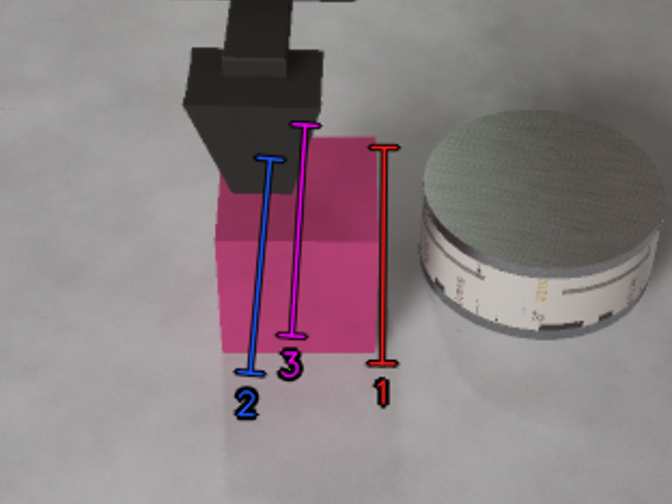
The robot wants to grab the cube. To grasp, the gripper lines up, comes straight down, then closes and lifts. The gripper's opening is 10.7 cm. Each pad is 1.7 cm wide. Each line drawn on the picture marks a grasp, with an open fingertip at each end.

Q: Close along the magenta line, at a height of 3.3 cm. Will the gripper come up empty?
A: No.
